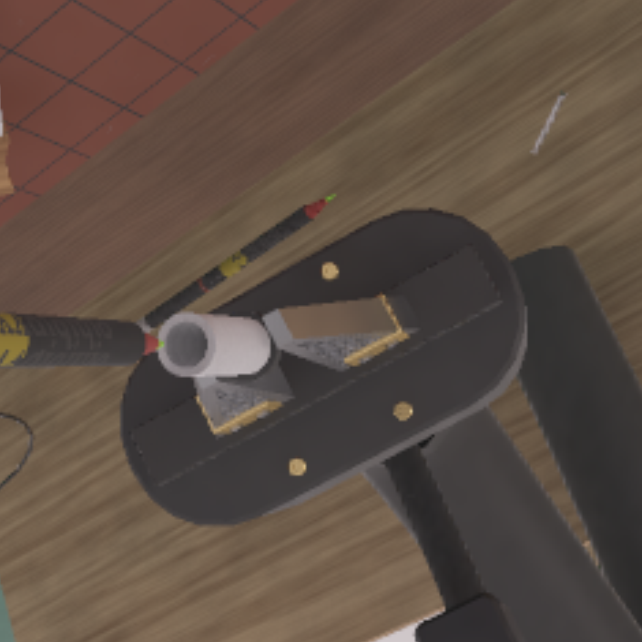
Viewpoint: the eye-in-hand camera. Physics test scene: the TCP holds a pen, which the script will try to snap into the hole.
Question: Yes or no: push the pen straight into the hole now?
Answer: Yes. It's lined up and straight, so slide it straight in.
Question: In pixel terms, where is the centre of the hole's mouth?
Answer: (186, 344)
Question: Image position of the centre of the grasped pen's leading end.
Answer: (162, 344)
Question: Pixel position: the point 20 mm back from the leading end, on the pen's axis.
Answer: (110, 342)
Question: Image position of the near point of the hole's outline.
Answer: (207, 345)
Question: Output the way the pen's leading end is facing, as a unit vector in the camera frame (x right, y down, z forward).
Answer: [0.32, 0.01, 0.95]
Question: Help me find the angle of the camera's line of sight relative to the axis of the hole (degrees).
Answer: 25 deg
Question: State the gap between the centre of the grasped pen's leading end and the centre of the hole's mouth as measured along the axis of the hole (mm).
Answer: 10.3 mm
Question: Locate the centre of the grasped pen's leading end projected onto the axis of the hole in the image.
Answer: (162, 344)
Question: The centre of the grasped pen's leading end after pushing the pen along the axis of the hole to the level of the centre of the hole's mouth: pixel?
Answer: (186, 344)
